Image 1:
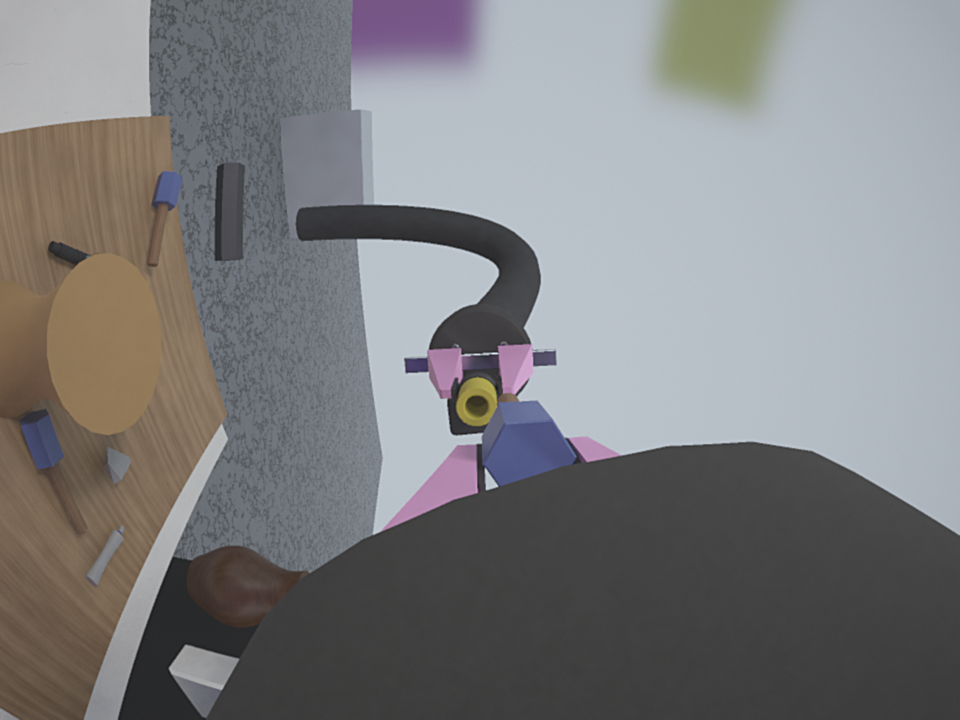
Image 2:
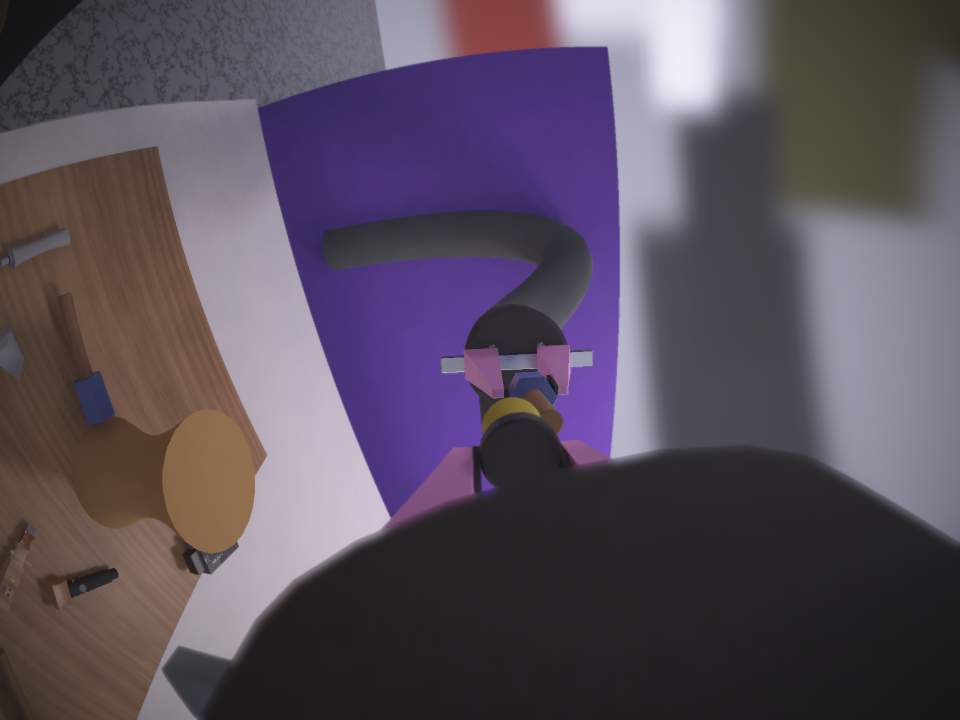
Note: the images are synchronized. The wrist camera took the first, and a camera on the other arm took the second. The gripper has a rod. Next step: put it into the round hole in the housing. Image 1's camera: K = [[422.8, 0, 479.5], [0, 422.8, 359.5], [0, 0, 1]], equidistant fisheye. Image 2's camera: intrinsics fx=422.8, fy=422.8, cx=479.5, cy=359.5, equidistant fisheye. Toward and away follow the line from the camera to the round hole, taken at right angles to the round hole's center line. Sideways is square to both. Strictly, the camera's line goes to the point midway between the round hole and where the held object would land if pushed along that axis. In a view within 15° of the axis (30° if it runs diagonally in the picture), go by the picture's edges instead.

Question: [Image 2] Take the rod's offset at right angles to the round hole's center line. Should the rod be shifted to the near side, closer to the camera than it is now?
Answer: Yes
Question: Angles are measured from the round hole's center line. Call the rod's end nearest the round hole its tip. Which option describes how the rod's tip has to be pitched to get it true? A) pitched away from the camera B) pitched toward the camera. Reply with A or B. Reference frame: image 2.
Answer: A
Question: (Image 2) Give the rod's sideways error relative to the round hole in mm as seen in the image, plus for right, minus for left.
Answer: +12.0 mm
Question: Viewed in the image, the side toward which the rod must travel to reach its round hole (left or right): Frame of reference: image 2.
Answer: Left
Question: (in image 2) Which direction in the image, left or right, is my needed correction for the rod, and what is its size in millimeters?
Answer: Left, 12.0 mm
